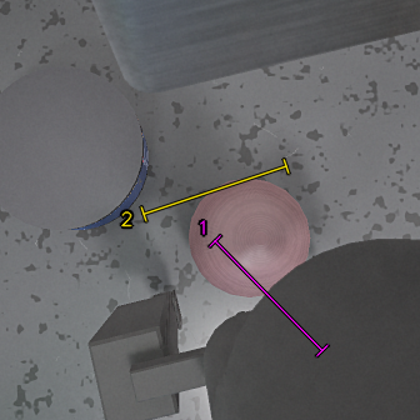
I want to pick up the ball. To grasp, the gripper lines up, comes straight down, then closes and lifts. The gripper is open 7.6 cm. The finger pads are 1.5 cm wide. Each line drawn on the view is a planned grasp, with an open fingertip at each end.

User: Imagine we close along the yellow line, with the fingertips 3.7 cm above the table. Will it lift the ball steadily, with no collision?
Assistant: No.
